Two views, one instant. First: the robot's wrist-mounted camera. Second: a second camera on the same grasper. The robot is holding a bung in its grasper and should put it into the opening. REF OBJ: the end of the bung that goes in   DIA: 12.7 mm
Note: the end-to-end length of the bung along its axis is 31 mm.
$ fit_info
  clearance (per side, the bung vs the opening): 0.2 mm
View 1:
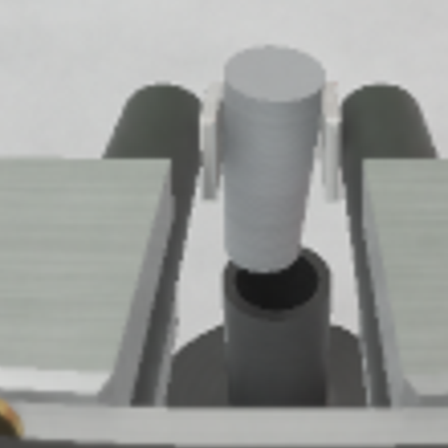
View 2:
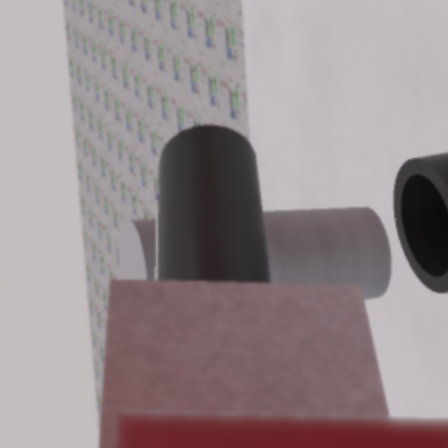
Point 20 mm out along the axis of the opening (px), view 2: (281, 253)
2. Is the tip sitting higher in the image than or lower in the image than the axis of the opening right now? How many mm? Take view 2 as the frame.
Lower, 1.9 mm
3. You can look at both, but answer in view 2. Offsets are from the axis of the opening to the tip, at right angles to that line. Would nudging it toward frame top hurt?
No
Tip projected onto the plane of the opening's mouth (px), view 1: (262, 281)
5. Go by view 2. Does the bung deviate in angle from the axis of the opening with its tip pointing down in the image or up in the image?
Down
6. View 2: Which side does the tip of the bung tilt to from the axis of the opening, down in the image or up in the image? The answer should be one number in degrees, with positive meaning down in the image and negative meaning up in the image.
4
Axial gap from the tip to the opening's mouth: 7.8 mm
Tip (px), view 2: (370, 251)
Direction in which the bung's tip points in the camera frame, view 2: [0.95, -0.03, 0.30]
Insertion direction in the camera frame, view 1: [0.00, 0.84, 0.55]
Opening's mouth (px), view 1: (276, 279)
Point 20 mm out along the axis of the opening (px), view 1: (276, 182)
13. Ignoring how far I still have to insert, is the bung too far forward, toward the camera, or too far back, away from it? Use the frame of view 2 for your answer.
It's too far back.
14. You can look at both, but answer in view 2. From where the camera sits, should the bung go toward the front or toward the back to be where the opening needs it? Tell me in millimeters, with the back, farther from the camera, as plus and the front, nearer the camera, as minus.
-1.2 mm
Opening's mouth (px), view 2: (426, 225)
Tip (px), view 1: (261, 246)
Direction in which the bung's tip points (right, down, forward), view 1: [-0.07, 0.86, 0.51]
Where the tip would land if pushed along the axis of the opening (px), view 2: (425, 240)
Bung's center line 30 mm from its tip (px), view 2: (139, 277)
